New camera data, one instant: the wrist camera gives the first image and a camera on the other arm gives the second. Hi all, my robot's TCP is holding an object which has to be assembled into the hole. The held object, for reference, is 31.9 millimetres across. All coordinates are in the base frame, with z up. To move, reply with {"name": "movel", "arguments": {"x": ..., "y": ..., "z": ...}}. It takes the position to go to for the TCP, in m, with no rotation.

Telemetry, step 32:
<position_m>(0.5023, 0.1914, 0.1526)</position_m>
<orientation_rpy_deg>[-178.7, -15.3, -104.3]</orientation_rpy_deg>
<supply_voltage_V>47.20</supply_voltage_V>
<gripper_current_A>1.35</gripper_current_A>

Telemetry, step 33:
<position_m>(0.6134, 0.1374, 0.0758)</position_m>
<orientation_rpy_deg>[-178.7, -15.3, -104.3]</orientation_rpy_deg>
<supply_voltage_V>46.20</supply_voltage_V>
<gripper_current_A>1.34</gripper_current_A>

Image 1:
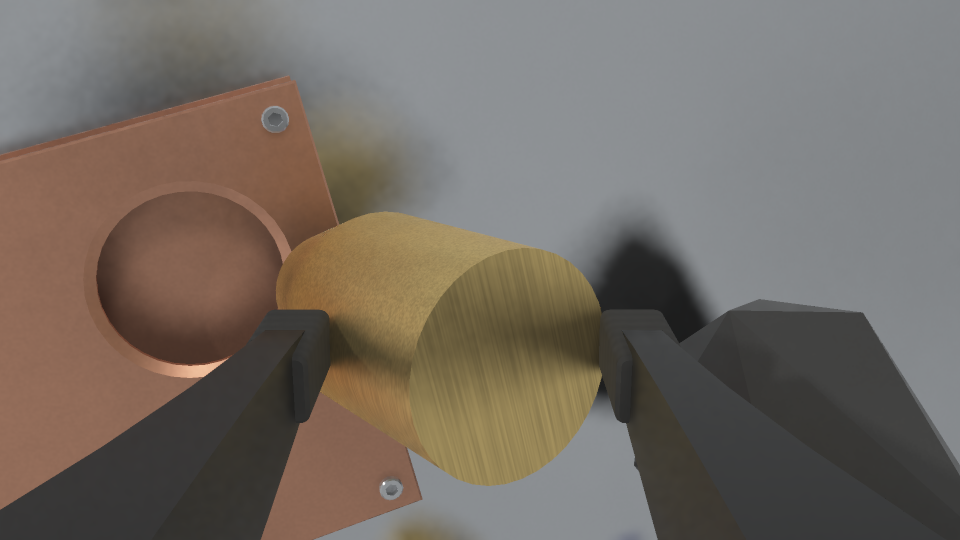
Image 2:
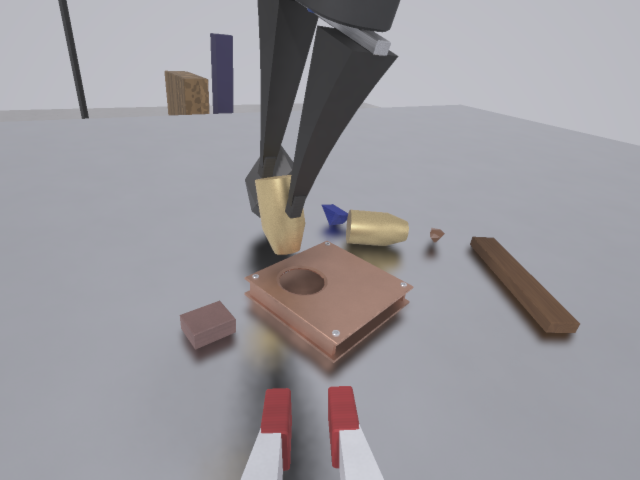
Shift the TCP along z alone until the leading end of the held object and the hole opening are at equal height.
{"name": "movel", "arguments": {"x": 0.6134, "y": 0.1374, "z": 0.0642}}
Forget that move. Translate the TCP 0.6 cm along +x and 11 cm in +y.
{"name": "movel", "arguments": {"x": 0.6194, "y": 0.2474, "z": 0.0758}}
